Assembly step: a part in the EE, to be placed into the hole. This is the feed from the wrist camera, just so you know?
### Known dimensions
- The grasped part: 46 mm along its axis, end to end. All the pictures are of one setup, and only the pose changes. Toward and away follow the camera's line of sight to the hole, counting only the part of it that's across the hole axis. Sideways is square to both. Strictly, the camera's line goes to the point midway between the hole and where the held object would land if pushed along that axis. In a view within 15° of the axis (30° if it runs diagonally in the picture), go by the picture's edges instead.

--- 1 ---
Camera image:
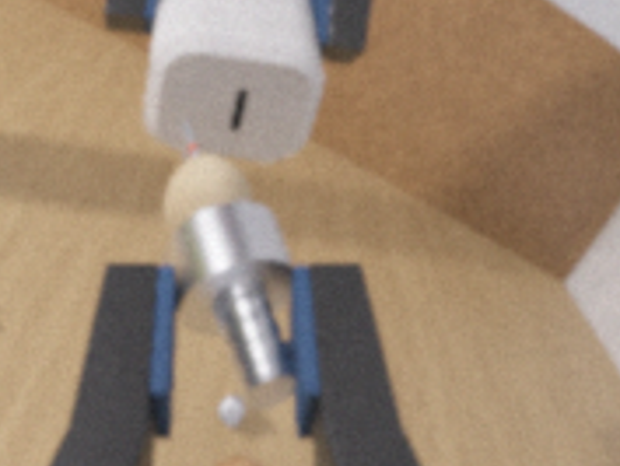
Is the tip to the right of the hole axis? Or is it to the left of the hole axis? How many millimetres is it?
Left, 9.0 mm
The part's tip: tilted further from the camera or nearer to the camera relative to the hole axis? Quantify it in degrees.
Nearer, 12°
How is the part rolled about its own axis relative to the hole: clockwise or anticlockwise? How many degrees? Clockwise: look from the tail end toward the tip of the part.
Anticlockwise, 10°
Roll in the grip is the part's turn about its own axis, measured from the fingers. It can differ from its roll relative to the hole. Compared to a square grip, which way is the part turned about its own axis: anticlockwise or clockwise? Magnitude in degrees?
Clockwise, 2°
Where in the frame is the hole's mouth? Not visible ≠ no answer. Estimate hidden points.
(238, 110)
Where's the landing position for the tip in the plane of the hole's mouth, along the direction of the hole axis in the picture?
(186, 110)
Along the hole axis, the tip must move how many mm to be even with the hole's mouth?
8.0 mm

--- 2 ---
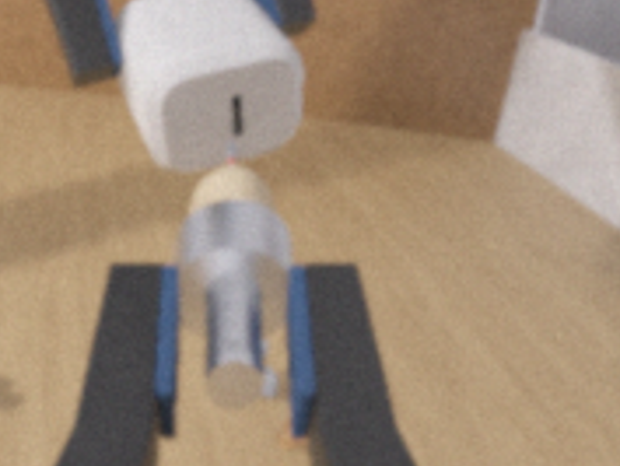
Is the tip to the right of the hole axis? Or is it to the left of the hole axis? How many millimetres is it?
Left, 5.0 mm
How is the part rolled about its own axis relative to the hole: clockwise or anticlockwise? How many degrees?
Clockwise, 3°
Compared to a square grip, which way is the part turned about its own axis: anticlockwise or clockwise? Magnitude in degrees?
0°
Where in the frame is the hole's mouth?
(237, 115)
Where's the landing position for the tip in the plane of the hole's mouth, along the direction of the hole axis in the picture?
(211, 126)
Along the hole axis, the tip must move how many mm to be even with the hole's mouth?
10.3 mm

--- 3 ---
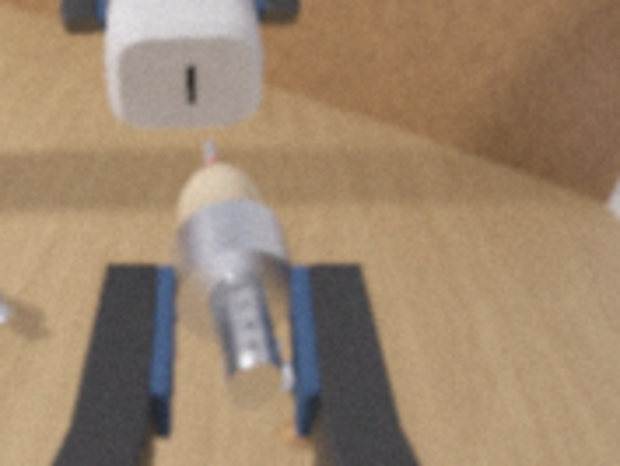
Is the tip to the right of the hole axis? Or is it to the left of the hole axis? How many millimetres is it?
Right, 2.0 mm
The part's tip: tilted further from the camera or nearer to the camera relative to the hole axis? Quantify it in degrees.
Nearer, 1°
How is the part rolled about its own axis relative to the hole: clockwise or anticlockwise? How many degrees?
0°
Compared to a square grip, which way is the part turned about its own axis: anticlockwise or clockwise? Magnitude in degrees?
0°
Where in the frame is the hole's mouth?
(191, 84)
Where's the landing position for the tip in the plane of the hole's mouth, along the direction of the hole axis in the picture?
(202, 85)
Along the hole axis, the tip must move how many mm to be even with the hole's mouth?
21.9 mm

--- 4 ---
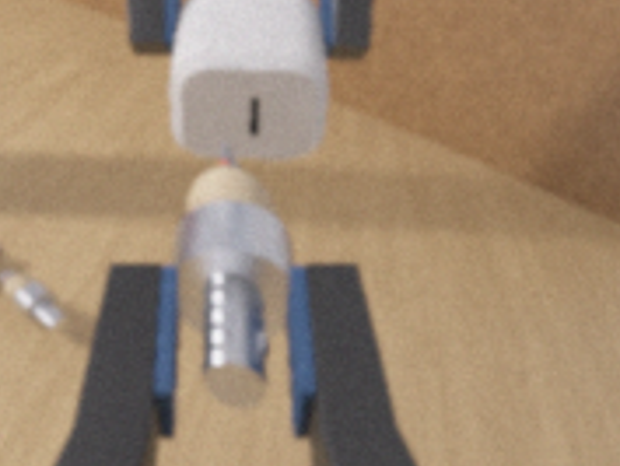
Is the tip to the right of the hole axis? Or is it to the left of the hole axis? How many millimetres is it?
Left, 3.9 mm
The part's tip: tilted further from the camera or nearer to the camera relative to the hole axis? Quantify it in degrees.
0°
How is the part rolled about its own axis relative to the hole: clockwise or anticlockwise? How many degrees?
Anticlockwise, 23°
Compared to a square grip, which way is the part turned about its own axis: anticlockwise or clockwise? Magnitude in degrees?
Anticlockwise, 23°
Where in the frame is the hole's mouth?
(254, 116)
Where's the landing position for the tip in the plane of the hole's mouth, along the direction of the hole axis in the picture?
(234, 103)
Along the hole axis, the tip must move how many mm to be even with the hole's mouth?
16.8 mm

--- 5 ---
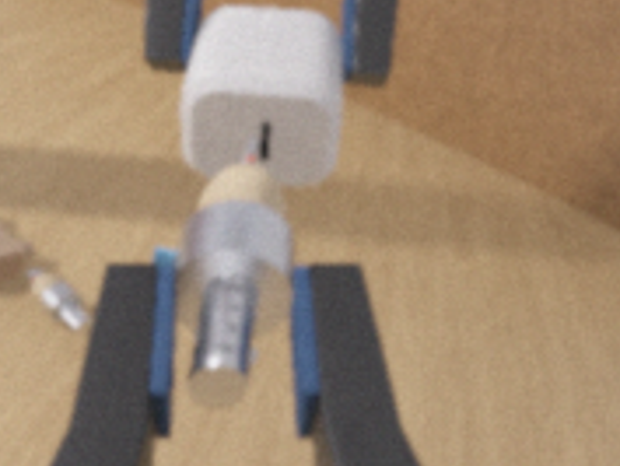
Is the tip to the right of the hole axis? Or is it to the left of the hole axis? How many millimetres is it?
Left, 2.6 mm
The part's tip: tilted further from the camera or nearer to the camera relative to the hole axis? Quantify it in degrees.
Nearer, 2°
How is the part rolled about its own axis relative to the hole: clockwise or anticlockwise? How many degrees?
Clockwise, 11°
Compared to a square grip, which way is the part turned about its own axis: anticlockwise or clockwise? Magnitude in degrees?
Clockwise, 11°
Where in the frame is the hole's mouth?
(265, 141)
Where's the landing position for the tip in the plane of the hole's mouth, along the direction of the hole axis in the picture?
(254, 115)
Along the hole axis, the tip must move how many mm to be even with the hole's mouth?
12.0 mm

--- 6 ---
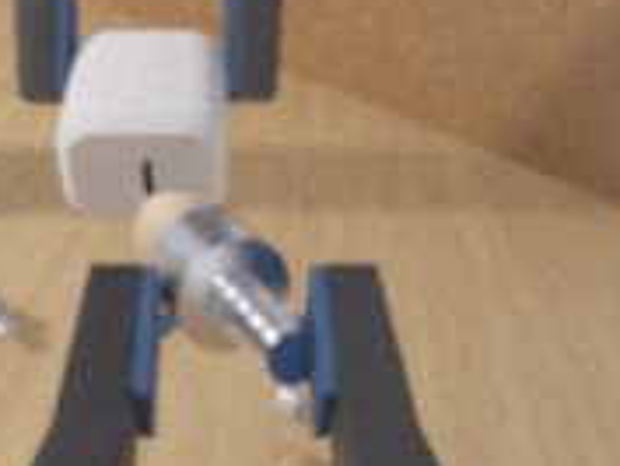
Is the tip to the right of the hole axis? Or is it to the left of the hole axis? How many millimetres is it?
0.0 mm
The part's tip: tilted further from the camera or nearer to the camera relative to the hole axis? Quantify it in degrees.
Further, 18°
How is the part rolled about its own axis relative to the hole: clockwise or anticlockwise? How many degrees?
Anticlockwise, 26°
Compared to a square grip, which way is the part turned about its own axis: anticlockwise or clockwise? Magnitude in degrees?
Anticlockwise, 30°
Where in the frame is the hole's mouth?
(147, 178)
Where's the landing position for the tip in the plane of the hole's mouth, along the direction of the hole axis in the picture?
(147, 178)
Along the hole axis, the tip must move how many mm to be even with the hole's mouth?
5.8 mm
